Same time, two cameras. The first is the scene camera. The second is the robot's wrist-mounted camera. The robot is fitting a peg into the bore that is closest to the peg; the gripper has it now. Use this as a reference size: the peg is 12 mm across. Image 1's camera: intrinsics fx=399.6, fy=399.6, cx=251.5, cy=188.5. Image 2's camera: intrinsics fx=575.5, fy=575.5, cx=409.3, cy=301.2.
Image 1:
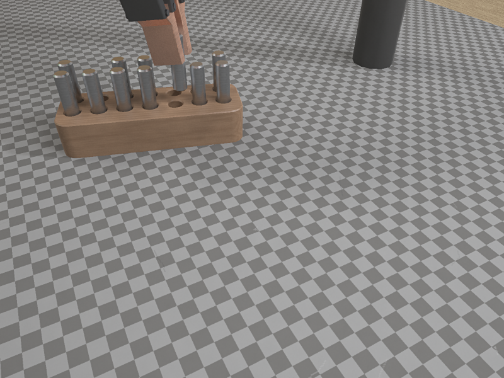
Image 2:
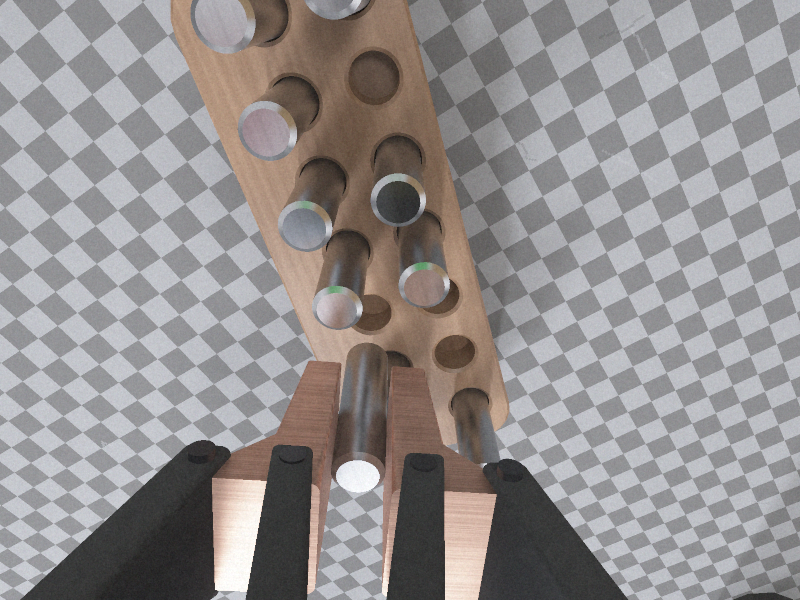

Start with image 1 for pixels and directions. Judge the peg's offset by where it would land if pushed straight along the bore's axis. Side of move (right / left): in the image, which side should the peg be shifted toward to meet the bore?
Left
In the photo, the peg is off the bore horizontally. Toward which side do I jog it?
The left side
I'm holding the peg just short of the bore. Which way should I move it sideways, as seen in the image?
Left.
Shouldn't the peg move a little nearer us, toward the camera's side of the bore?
No
